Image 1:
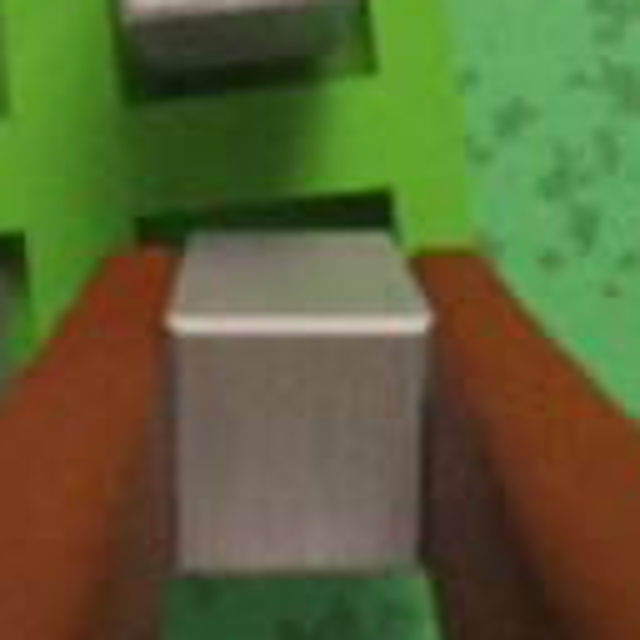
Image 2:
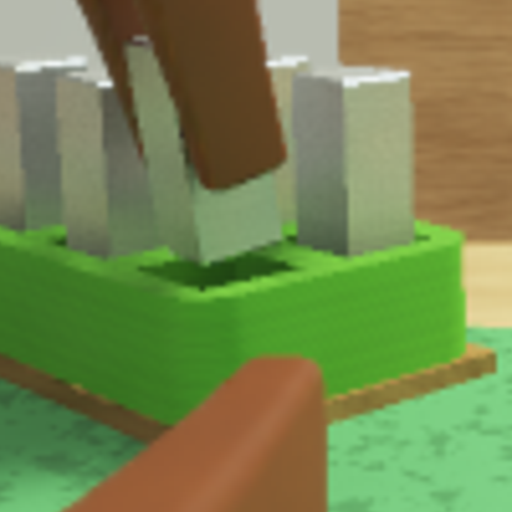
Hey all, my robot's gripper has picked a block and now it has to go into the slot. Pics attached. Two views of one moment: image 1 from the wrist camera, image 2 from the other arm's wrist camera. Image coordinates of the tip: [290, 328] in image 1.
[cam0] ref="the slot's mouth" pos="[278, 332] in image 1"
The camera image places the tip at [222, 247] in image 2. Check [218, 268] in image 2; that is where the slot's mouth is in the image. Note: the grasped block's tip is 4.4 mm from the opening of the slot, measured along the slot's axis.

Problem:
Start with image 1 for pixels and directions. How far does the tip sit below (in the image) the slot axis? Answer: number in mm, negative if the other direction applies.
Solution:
-0.6
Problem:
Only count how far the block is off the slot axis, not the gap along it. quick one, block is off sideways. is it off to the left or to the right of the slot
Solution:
to the right
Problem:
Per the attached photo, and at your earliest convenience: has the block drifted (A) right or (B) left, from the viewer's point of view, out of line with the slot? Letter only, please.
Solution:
A
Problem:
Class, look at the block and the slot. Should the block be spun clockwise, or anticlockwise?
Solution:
anticlockwise
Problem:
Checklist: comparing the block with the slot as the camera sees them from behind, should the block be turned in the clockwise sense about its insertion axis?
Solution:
No
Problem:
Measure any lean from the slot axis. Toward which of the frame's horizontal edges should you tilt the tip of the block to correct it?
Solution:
Toward the bottom edge
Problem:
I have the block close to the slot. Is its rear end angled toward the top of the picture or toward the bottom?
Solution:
Bottom
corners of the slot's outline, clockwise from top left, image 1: [132, 217], [392, 185], [423, 445], [164, 477]
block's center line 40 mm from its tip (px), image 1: [298, 438]
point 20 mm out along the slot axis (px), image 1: [281, 347]
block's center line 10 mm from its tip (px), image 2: [214, 199]
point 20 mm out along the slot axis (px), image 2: [213, 170]
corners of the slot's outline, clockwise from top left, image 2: [131, 268], [234, 247], [305, 267], [201, 291]
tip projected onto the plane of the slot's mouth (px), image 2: [223, 268]
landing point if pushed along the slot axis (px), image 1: [289, 325]
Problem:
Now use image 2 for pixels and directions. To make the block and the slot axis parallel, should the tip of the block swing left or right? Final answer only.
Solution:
left
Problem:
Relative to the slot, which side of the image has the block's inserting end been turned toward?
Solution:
Right
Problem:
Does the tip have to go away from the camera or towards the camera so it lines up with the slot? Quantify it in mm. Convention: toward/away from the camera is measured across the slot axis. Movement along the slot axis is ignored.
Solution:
away, 0.6 mm
